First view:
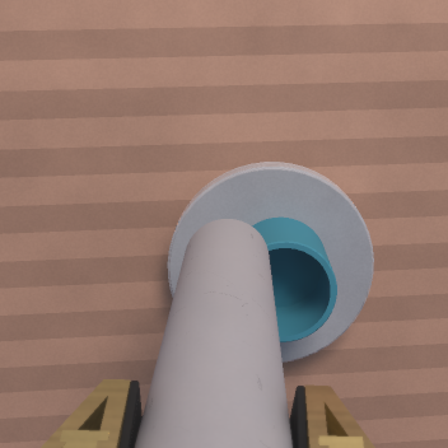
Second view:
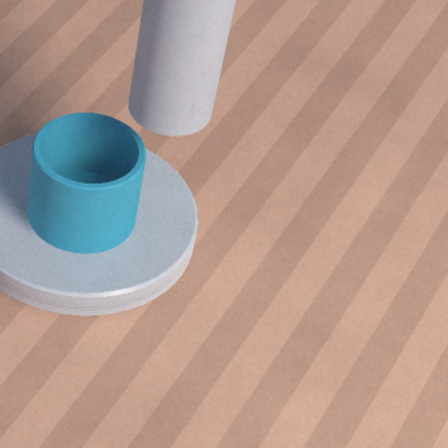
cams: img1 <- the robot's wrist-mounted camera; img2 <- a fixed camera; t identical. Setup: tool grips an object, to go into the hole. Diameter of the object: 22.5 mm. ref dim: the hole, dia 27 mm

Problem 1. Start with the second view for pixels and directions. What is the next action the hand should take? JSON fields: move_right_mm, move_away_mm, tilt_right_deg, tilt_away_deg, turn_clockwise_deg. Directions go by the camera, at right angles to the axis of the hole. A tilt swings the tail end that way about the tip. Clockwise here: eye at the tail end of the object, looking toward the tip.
{"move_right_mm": -19.7, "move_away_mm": -8.6, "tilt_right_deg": 0, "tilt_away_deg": 0, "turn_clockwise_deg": 0}
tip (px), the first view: x=226, y=259
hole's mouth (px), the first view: x=284, y=292
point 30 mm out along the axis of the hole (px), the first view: x=292, y=341
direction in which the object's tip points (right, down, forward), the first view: [-0.08, -0.16, 0.98]
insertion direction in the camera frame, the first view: [-0.08, -0.16, 0.98]
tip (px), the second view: x=170, y=107
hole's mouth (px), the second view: x=89, y=149
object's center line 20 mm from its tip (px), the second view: x=180, y=47
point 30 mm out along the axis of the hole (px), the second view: x=100, y=60
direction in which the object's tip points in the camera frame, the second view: [-0.05, 0.64, 0.77]
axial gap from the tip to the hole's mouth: 10.8 mm
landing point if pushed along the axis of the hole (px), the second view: x=164, y=138
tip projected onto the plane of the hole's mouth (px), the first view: x=227, y=246
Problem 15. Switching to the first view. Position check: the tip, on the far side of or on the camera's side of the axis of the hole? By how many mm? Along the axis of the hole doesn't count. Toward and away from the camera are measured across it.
15.2 mm to the camera's side
